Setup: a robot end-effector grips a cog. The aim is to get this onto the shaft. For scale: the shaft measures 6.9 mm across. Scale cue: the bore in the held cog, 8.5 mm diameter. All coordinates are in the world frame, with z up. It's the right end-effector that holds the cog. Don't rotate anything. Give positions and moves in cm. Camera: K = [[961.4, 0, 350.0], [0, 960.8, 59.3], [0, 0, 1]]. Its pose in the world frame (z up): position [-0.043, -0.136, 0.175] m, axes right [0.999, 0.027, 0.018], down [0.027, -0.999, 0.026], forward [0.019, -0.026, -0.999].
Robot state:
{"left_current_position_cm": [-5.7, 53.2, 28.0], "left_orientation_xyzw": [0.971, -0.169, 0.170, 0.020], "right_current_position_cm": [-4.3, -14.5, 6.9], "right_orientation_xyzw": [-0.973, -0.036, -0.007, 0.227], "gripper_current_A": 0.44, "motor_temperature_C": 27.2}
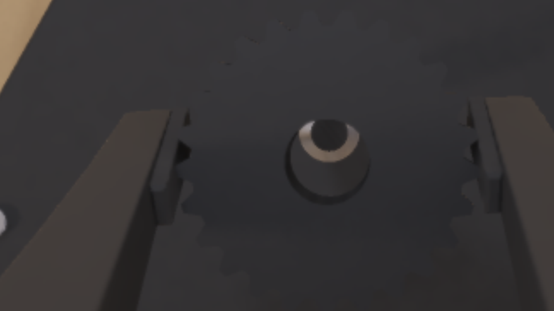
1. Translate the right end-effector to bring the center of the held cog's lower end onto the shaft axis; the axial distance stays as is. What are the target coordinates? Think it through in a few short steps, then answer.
Now at [-4.3, -14.5, 6.9]
Move by [0.0, 0.2, 0.0]
x: -4.3 + 0.0 = -4.3
y: -14.5 + 0.2 = -14.3
z: 6.9 + 0.0 = 6.9
Answer: [-4.3, -14.3, 6.9]
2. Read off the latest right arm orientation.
[-0.973, -0.036, -0.007, 0.227]
